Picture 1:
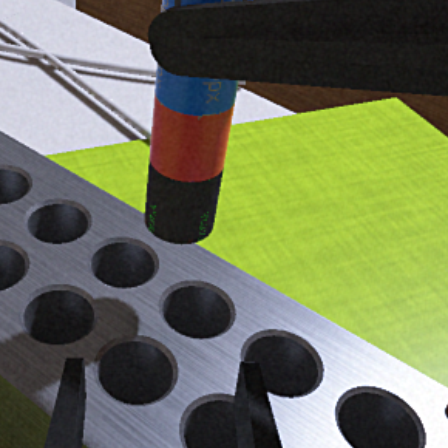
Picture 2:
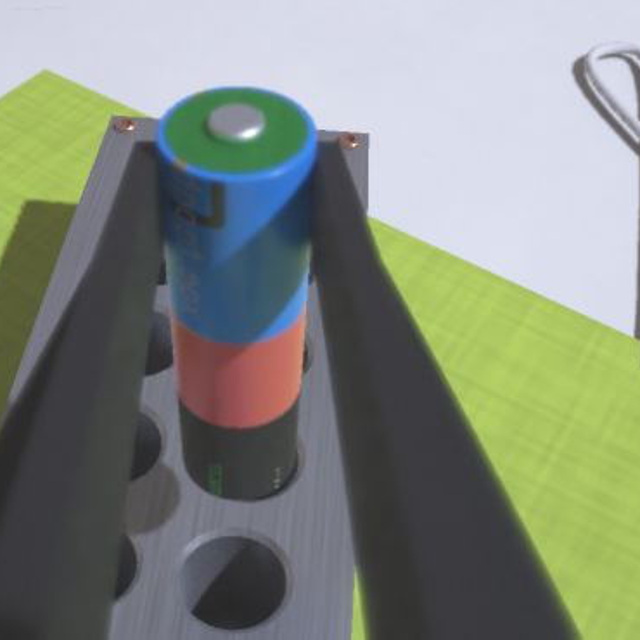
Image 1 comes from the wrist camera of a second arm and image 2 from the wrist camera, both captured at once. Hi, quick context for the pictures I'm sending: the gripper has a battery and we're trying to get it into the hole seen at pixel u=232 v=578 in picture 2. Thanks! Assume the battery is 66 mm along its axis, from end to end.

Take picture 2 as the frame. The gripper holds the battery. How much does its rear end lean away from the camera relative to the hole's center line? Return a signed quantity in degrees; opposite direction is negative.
0.5
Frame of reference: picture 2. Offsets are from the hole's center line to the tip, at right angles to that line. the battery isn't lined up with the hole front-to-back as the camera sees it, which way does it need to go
forward, toward the camera
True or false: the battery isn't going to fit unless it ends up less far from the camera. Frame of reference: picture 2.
True
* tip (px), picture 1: (178, 221)
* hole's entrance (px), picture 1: (197, 308)
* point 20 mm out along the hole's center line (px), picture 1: (206, 257)
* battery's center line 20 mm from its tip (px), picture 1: (186, 159)
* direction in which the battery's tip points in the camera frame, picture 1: [-0.06, 0.77, 0.63]
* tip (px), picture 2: (238, 454)
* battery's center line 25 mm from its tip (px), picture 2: (238, 356)
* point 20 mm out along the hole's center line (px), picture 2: (232, 526)
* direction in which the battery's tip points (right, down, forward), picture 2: [0.01, 0.78, 0.63]
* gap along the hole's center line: 26.6 mm
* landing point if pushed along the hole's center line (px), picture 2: (238, 532)
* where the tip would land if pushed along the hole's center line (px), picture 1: (169, 290)
